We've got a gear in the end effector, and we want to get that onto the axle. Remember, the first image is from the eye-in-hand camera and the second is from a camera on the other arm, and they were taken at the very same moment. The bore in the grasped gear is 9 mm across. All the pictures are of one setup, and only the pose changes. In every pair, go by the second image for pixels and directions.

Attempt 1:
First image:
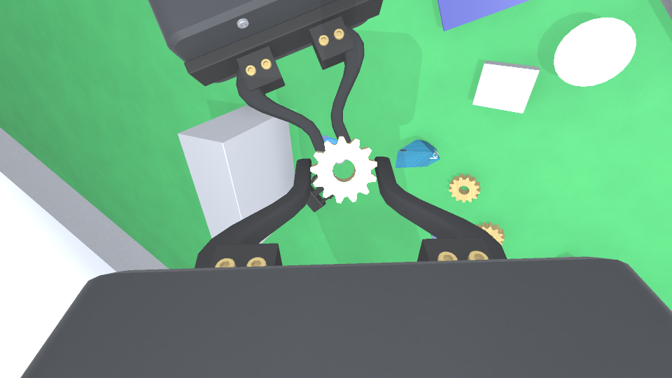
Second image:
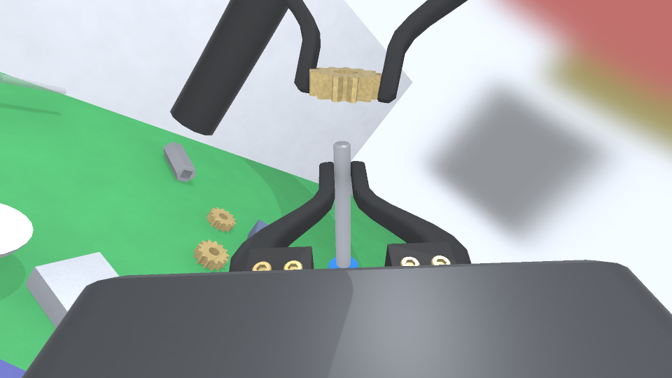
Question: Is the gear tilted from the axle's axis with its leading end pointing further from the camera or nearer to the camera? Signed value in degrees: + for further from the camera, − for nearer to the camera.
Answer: 1
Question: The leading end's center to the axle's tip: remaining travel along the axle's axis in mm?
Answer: 17.7 mm

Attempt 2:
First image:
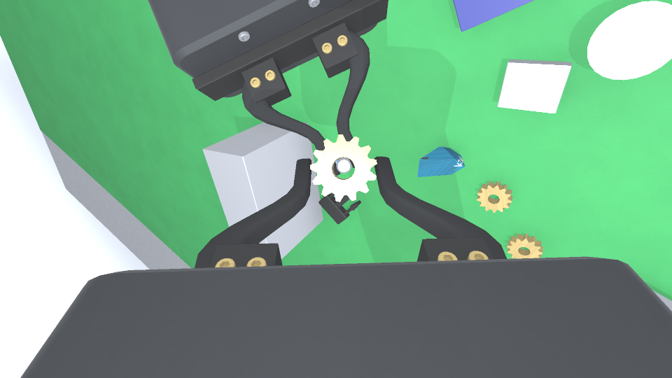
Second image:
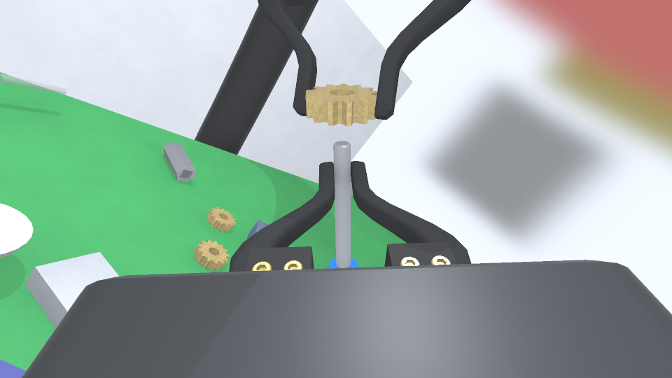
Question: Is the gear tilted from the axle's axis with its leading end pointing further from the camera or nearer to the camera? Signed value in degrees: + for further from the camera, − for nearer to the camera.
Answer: 5
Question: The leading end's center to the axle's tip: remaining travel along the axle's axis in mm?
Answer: 11.3 mm

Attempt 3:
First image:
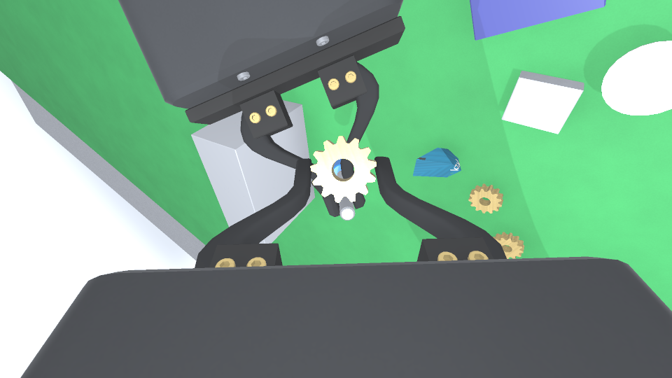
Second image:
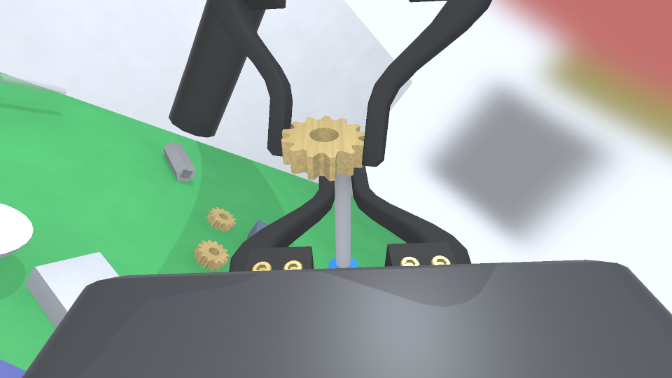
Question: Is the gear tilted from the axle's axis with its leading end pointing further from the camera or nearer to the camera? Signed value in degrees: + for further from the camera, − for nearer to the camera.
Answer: 11
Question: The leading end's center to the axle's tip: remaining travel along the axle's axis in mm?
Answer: 2.8 mm

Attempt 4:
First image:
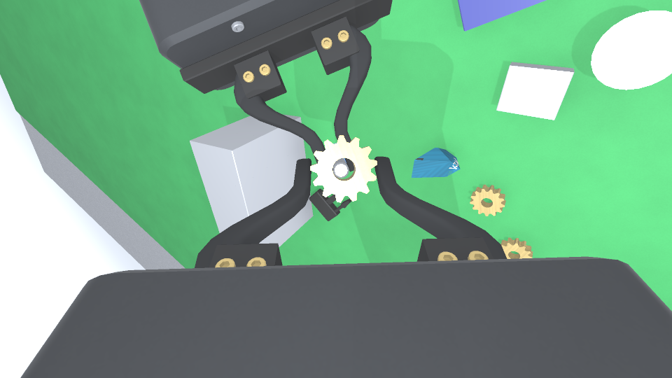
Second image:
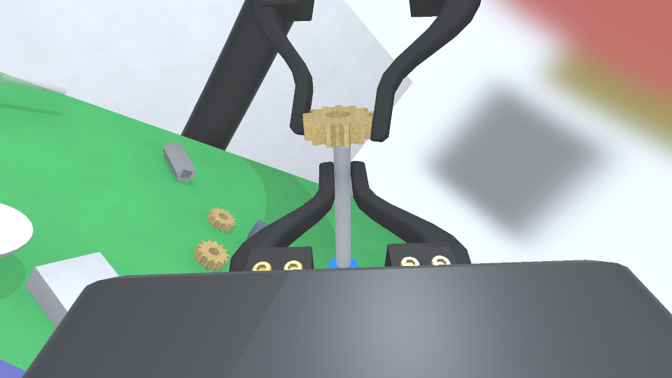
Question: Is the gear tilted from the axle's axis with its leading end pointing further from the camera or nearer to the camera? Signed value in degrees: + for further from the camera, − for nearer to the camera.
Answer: 3
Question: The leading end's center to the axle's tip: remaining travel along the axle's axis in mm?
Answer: 3.6 mm

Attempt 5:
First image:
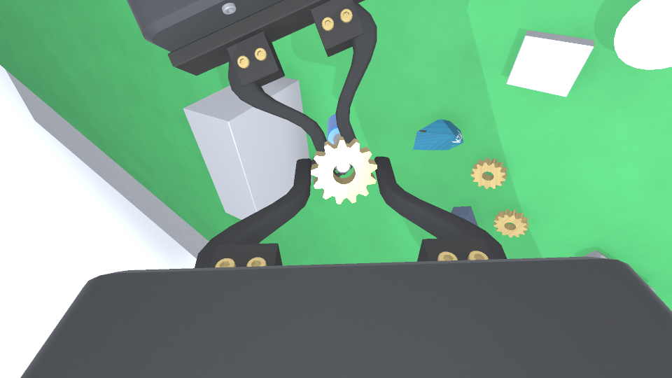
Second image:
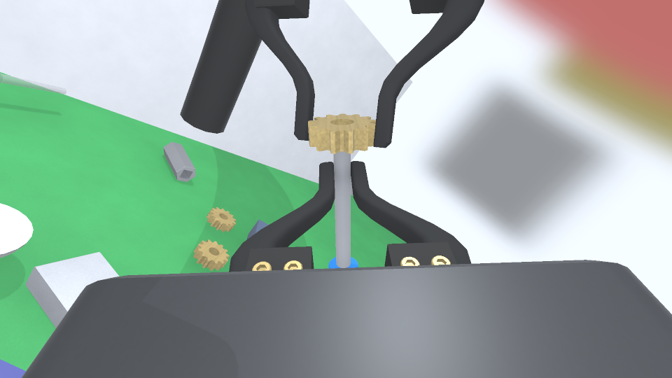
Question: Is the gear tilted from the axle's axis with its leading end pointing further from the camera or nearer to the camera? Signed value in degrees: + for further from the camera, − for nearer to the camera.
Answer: 0
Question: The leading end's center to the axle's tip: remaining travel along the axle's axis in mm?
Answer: 0.2 mm
